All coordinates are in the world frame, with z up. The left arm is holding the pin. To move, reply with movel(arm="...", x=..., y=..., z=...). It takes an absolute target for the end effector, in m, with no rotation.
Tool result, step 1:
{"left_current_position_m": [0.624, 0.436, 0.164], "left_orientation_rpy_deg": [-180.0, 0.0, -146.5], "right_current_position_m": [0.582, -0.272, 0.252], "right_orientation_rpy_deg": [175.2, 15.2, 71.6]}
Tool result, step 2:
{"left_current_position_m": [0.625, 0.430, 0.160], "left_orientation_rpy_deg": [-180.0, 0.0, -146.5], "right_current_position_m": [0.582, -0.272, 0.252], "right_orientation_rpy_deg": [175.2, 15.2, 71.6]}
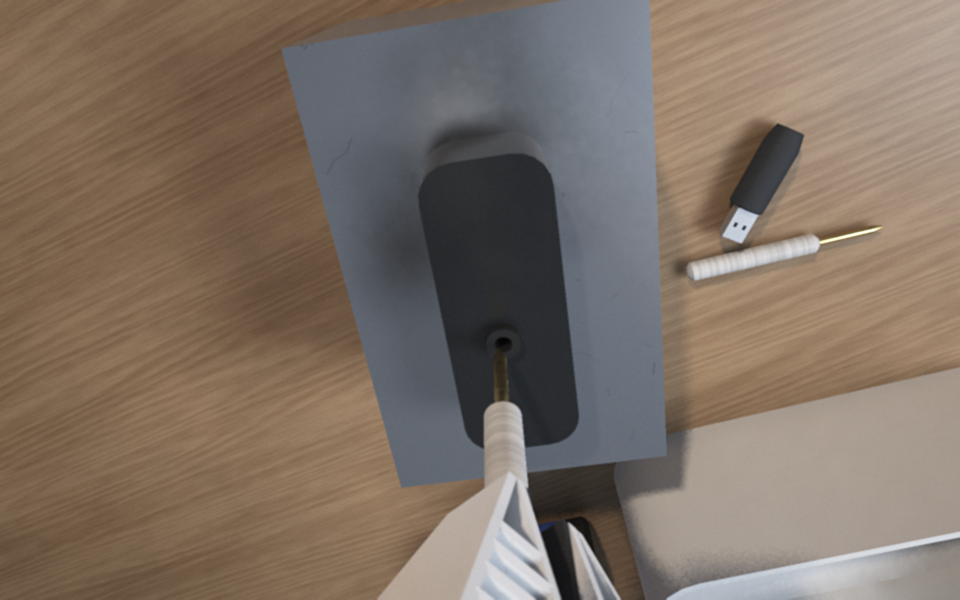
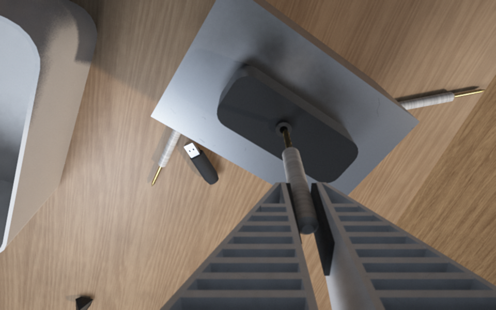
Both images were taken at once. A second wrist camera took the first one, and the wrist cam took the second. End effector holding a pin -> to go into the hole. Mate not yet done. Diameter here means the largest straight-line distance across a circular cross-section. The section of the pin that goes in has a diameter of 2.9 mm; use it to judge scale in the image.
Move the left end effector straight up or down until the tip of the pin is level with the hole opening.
movel(arm="left", x=0.625, y=0.430, z=0.159)
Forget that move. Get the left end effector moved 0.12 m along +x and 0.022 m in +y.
movel(arm="left", x=0.745, y=0.452, z=0.160)
